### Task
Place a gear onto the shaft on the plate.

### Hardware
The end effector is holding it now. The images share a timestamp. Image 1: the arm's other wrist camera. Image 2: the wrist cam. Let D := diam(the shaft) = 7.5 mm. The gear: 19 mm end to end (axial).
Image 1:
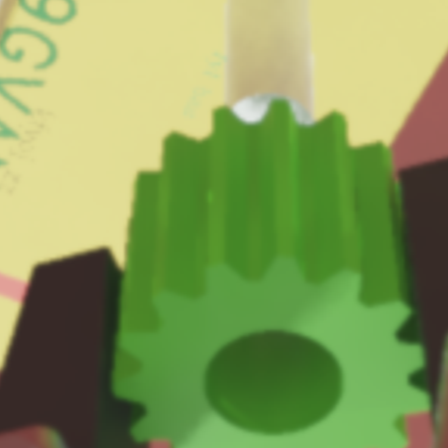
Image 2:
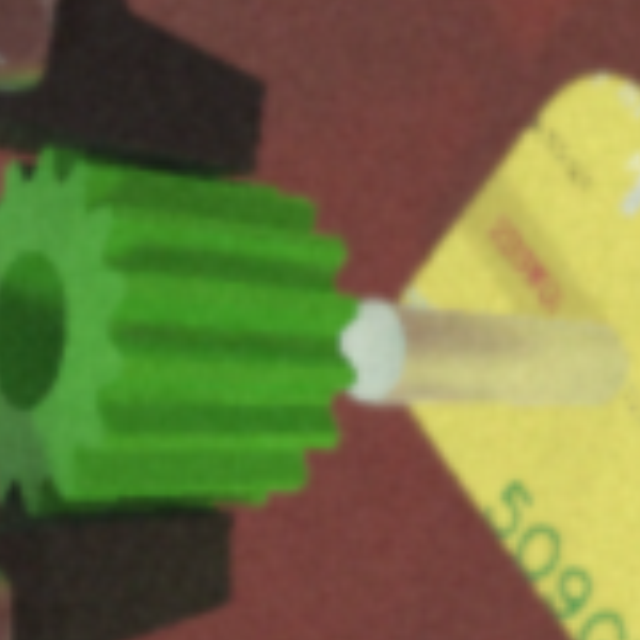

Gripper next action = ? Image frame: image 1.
It's lined up and straight, so guide it straight on.

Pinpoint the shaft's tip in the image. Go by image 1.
[269, 132]

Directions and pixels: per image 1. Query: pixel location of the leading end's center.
[270, 218]

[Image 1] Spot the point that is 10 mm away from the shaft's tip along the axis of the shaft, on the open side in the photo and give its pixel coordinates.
[270, 205]

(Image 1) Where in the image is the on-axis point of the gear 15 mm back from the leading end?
[272, 347]

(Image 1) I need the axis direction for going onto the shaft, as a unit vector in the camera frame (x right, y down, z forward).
[0.02, -0.62, 0.79]

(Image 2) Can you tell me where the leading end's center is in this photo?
[253, 344]

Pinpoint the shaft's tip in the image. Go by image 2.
[369, 351]

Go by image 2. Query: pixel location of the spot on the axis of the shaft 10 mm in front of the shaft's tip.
[271, 345]

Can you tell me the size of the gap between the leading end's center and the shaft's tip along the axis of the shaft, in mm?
11.7 mm

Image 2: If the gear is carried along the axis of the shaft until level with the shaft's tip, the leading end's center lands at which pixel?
[369, 351]

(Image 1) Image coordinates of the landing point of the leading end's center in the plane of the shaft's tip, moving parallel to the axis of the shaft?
[269, 132]

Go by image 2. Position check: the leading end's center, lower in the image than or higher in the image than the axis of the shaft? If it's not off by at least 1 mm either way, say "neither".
neither
